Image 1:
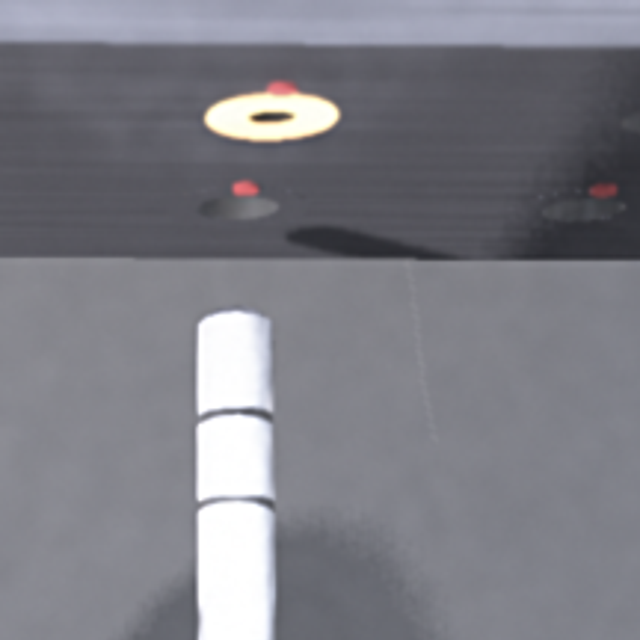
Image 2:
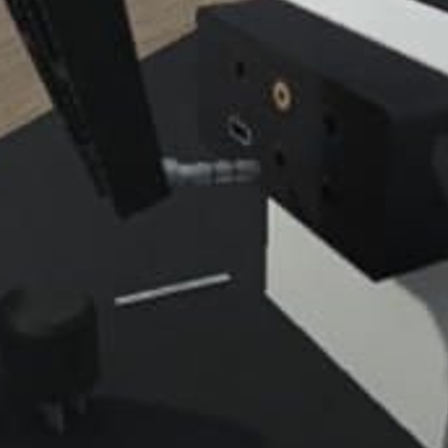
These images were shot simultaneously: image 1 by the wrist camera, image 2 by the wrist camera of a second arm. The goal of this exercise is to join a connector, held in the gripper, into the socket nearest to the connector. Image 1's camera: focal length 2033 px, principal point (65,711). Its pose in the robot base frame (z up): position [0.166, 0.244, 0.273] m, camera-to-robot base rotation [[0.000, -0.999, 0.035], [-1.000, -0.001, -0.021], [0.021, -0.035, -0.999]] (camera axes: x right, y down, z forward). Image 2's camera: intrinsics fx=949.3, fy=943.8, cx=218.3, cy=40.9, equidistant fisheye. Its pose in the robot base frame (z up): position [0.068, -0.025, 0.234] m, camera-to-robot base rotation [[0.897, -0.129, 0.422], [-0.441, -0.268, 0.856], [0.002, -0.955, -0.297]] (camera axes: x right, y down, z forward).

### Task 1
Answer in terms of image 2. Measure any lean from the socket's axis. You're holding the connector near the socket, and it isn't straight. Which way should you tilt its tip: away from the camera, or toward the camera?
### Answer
toward
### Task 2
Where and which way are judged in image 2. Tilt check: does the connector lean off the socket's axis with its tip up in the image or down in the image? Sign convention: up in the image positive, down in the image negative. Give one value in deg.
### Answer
-7
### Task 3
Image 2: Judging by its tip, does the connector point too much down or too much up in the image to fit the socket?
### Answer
down
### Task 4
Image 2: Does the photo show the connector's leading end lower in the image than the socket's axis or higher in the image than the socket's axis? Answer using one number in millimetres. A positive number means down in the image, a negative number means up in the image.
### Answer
1.1
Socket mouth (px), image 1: (237,207)
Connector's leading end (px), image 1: (236,315)
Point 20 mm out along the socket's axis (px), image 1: (238,441)
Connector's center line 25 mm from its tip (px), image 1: (236,601)
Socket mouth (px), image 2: (280,161)
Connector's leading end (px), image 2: (256,169)
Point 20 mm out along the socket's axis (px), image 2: (226,172)
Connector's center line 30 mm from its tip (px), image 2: (173,175)
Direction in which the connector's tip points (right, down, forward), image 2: [0.90, 0.00, 0.44]
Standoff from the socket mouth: 9.0 mm
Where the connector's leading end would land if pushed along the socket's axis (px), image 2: (279,164)
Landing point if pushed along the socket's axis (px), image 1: (235,212)
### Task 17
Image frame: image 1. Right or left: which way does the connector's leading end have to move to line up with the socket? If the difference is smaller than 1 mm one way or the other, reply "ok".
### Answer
ok
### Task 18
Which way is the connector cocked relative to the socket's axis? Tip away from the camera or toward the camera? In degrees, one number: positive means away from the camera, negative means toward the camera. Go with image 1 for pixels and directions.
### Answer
7
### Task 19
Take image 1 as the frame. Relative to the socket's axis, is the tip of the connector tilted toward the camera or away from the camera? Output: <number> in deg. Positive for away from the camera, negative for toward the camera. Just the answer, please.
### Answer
7
